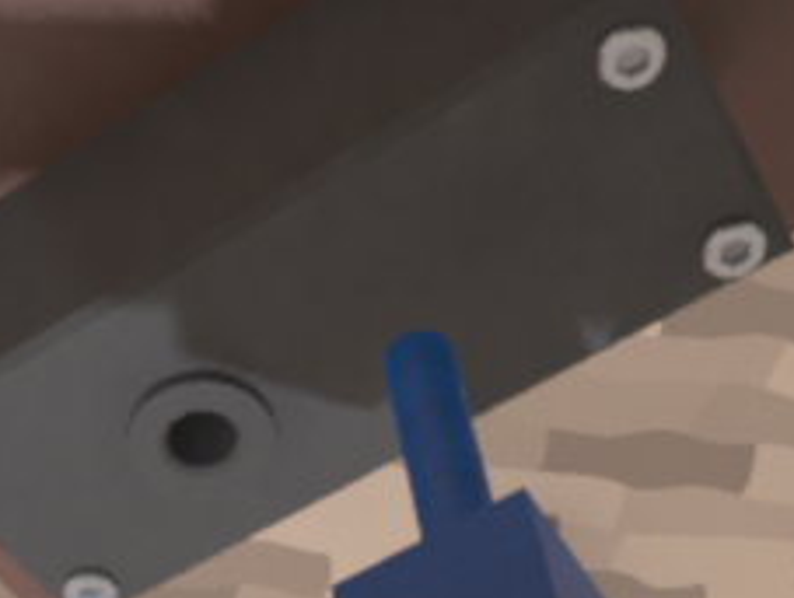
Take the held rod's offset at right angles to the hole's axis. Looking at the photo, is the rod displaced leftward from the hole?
No

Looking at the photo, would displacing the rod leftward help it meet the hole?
Yes

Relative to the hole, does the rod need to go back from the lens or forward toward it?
Back from the lens, 12.4 mm.

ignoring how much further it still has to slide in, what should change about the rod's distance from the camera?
make it farther

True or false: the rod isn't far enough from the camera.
True
